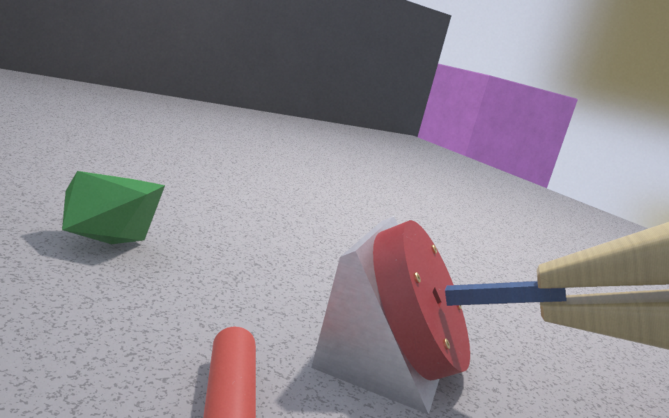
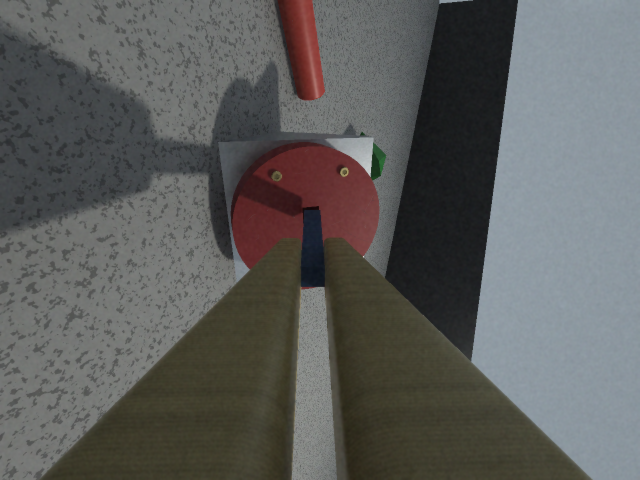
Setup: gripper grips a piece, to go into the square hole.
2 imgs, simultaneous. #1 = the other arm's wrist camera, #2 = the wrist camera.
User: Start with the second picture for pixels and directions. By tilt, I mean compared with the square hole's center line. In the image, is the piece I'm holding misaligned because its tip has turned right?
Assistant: Yes

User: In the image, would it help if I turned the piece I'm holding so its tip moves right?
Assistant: No
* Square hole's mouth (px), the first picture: (437, 297)
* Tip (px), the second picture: (312, 217)
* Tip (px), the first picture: (446, 295)
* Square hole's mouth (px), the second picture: (310, 214)
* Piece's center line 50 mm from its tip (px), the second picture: (312, 272)
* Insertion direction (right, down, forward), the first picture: [-0.86, 0.37, 0.35]
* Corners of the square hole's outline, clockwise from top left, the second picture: (302, 207), (318, 206), (318, 221), (302, 223)
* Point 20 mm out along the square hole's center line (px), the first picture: (476, 283)
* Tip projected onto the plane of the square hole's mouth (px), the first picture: (437, 298)
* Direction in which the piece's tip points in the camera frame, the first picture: [-0.94, 0.09, 0.32]
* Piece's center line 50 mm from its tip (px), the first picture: (558, 290)
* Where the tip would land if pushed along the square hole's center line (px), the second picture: (309, 214)
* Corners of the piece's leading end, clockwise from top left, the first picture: (446, 285), (448, 300), (446, 305), (444, 290)

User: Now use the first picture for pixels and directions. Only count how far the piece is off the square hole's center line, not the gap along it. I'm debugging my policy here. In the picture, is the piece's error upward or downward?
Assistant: Downward

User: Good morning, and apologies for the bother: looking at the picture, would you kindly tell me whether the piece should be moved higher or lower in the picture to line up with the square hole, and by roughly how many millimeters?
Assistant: Higher, by 0.7 mm

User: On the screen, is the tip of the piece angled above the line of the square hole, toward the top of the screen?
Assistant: Yes

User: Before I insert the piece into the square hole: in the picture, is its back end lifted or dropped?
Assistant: Dropped
